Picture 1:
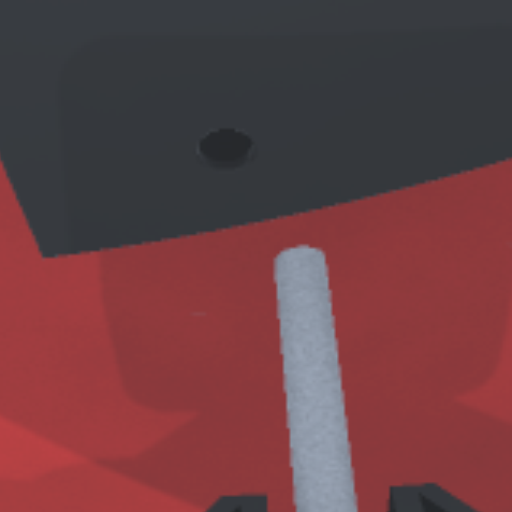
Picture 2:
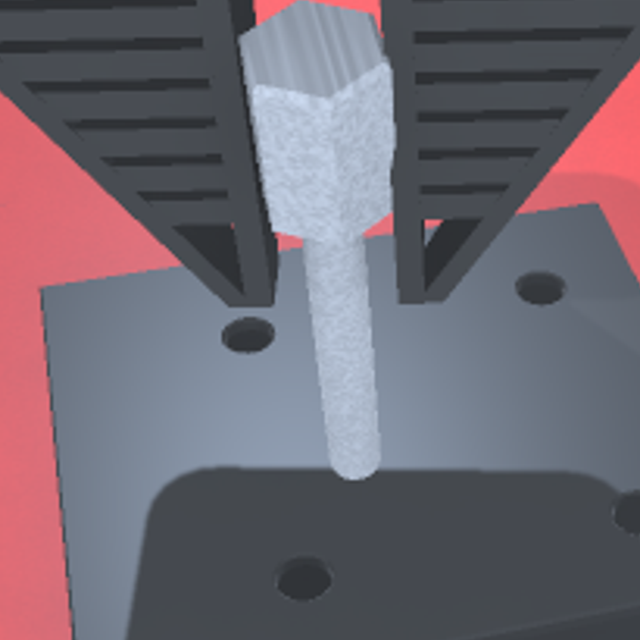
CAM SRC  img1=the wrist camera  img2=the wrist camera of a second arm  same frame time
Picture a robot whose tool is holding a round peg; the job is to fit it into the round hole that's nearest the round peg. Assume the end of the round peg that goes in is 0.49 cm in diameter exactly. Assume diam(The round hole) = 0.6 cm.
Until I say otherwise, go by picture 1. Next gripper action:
Tilt the round peg's back end 11° toward the viewer, pivoting on its leading end. Move the round peg 6.2 mm to the left and 0.8 mm toward the viewer. Then slide it straight in.
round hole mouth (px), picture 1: (226, 151)
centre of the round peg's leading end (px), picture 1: (299, 260)
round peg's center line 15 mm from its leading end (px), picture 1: (313, 387)
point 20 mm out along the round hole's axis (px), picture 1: (235, 273)
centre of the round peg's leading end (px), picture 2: (355, 458)
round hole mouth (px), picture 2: (303, 576)
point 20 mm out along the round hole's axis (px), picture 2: (289, 444)
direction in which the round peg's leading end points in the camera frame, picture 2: [0.00, 0.53, 0.85]
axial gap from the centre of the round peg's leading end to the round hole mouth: 18.4 mm
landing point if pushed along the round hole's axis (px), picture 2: (363, 577)
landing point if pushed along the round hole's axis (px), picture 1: (283, 150)

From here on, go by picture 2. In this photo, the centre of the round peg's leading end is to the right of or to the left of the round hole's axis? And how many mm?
6.2 mm right

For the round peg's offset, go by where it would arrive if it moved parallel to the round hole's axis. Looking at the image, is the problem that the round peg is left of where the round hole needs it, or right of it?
It's right of it.
